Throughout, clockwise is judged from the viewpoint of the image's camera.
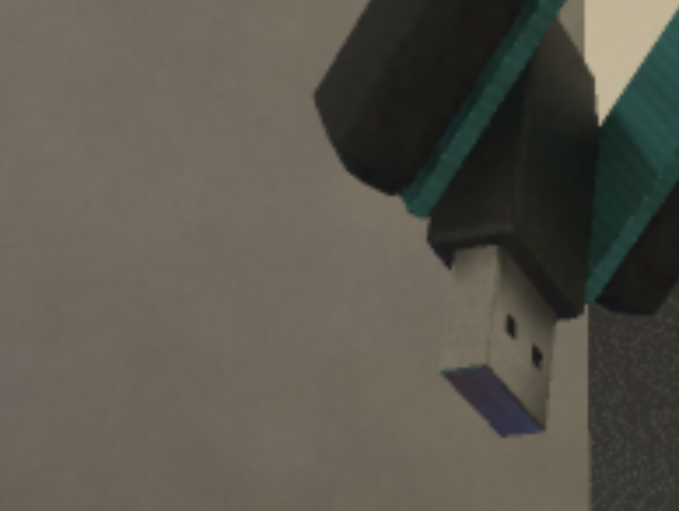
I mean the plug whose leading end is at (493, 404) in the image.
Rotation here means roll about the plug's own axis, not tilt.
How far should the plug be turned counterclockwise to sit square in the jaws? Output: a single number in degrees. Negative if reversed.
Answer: 28

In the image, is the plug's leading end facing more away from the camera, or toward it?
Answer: toward

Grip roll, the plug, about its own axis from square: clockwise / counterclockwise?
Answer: clockwise
